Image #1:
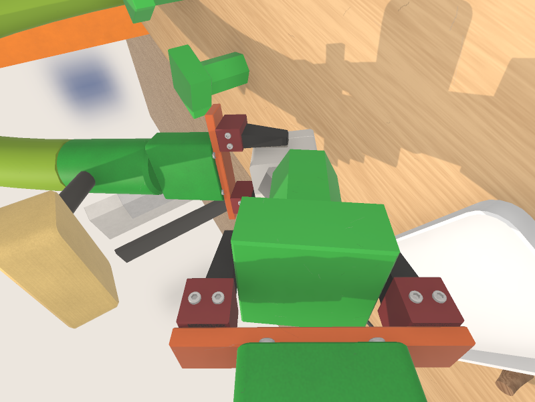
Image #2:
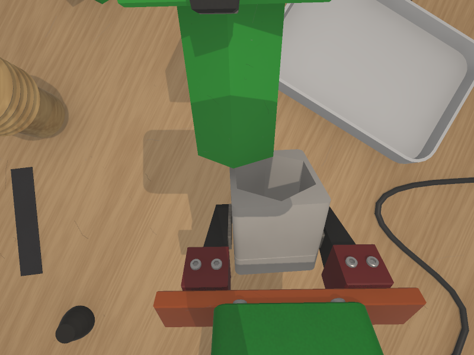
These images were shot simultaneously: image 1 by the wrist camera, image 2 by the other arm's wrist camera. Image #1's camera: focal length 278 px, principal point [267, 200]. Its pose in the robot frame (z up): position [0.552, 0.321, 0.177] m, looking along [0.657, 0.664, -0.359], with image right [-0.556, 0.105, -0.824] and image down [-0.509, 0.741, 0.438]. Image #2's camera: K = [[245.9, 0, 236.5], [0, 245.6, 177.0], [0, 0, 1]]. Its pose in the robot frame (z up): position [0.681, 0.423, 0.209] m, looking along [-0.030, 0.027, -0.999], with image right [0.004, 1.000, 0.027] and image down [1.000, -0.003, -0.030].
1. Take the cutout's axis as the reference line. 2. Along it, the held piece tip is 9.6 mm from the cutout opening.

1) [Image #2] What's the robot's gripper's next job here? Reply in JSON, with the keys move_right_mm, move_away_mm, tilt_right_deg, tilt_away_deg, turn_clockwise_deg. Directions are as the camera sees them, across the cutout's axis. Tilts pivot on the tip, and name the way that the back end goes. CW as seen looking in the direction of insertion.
{"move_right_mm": 17.5, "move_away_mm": -10.7, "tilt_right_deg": 0, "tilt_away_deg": 3, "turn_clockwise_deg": -7}
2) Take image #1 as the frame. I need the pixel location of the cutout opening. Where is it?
[286, 187]
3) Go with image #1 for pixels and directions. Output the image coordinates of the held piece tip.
[304, 174]
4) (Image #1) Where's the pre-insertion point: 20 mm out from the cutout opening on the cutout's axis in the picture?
[286, 206]
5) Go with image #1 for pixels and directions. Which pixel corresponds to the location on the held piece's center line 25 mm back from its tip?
[305, 200]
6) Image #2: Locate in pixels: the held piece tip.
[236, 145]
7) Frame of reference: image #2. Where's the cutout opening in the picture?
[272, 173]
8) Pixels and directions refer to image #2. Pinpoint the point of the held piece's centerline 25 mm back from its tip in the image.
[235, 94]
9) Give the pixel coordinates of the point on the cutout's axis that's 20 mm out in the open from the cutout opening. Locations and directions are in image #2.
[275, 134]
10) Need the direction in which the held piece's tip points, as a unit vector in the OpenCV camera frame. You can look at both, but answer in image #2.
[0.02, 0.79, 0.61]
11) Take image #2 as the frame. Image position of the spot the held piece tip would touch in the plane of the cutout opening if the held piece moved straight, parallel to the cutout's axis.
[237, 161]
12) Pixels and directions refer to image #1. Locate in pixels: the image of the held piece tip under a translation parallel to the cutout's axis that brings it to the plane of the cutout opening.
[303, 166]
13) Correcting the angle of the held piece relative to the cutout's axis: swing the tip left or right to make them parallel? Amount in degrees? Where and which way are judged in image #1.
3 degrees left
